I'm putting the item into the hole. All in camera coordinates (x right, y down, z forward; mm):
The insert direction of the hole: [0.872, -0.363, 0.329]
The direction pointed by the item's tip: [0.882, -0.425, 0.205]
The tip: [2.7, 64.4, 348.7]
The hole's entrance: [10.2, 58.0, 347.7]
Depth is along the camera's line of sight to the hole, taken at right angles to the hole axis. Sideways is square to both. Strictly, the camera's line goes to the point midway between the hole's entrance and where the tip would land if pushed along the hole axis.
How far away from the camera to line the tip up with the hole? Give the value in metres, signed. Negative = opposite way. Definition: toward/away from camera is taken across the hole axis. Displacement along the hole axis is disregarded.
-0.0045
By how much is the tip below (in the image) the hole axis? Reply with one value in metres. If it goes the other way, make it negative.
+0.0022
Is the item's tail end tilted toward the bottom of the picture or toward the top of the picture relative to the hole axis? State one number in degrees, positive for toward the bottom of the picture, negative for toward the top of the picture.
+2
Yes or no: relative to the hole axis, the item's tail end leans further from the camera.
Yes
